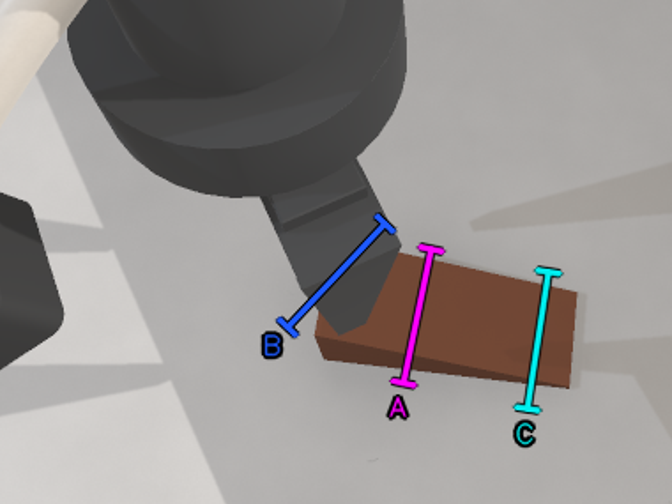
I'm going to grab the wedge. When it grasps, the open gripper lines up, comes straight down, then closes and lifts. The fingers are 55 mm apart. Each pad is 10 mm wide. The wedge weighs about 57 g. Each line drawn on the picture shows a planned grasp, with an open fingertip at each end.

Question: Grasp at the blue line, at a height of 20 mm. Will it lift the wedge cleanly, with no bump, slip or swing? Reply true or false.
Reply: false
